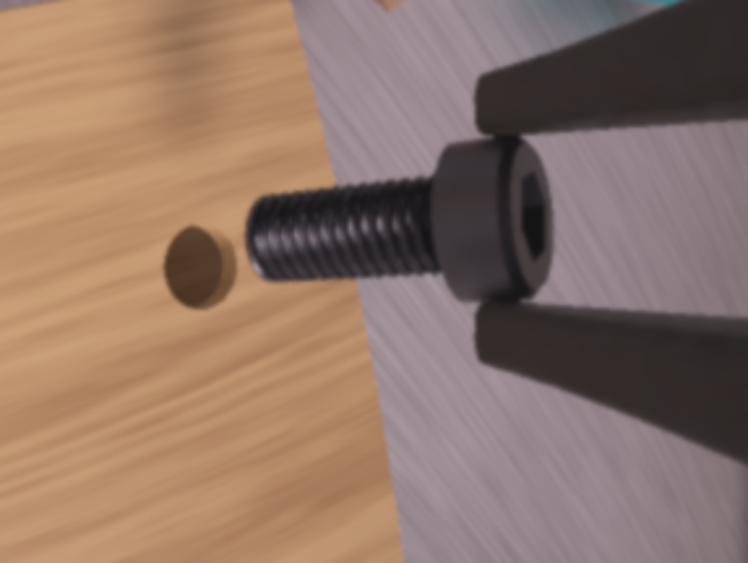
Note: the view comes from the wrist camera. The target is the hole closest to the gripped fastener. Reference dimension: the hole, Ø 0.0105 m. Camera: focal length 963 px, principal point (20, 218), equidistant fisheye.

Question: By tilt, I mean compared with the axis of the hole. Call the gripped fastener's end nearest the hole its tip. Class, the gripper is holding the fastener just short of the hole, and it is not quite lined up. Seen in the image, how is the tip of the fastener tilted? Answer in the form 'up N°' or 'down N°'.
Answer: down 3°

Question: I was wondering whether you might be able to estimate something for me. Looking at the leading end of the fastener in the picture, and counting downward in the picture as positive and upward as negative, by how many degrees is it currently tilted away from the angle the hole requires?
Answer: +3°

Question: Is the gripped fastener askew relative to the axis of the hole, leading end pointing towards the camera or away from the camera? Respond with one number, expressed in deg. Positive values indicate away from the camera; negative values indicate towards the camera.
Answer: -22

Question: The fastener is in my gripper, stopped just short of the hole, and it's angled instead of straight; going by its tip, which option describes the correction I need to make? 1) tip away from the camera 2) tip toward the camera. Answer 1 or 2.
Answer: 1
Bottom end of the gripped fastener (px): (267, 238)
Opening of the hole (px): (201, 266)
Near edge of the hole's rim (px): (163, 267)
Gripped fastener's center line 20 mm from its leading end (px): (436, 224)
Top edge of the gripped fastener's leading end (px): (265, 194)

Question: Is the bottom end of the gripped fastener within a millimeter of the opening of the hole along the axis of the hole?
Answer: No
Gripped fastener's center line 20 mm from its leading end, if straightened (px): (391, 236)
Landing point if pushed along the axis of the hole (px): (201, 240)
